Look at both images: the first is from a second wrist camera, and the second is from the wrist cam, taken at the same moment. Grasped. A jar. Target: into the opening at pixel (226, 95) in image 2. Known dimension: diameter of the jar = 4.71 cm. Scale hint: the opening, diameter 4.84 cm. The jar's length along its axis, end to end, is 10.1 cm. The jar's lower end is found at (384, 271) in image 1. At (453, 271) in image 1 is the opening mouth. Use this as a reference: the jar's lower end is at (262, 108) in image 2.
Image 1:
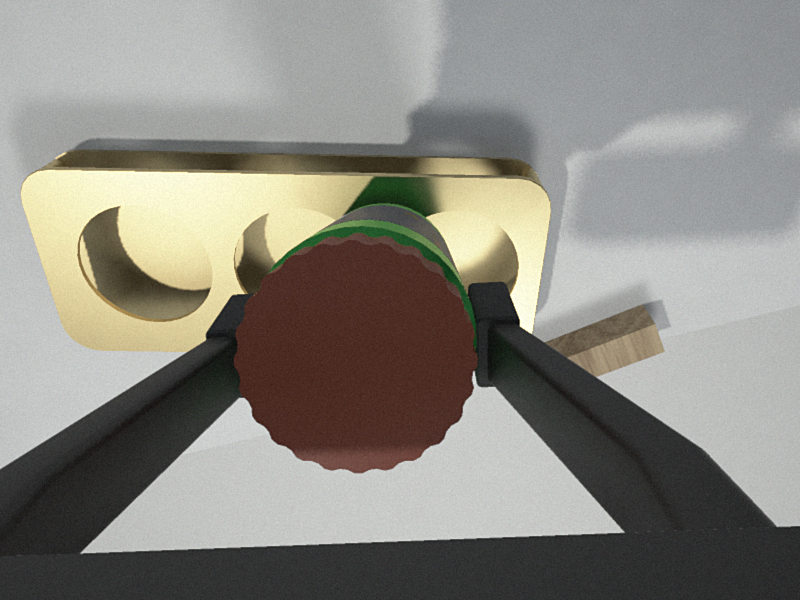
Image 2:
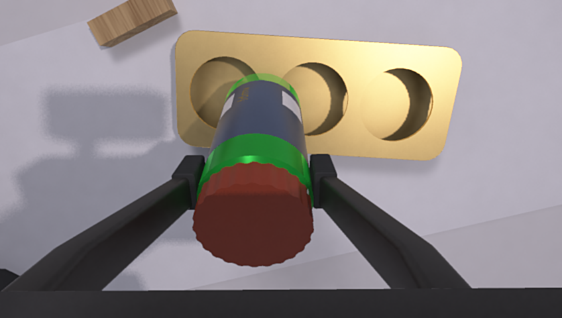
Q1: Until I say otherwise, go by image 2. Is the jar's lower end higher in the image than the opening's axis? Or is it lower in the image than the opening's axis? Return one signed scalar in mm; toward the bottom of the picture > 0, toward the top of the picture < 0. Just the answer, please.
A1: 7.4

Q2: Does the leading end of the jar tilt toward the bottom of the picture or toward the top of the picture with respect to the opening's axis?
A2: Up

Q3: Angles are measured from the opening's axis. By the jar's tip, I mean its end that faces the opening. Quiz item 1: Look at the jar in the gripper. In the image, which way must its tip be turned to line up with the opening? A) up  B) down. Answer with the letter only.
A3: B

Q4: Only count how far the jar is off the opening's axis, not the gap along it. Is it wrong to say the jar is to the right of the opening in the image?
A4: No

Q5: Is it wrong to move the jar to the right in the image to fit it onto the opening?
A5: Yes

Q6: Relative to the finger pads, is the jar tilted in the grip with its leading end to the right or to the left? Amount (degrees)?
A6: 0°

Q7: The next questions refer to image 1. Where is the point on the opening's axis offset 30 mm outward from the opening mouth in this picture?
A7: (459, 315)

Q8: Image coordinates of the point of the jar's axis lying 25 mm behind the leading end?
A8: (380, 284)

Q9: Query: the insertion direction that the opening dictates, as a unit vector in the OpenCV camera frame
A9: [0.00, -0.52, 0.86]

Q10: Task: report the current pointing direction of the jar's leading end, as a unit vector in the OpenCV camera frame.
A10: [0.02, -0.21, 0.98]

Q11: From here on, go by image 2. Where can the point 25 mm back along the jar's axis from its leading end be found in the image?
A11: (261, 128)

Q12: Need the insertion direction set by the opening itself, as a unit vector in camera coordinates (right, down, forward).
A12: [0.00, -0.28, 0.96]

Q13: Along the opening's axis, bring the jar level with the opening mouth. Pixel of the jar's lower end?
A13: (263, 106)

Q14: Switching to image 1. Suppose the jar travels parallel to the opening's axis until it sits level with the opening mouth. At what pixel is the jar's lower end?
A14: (385, 256)
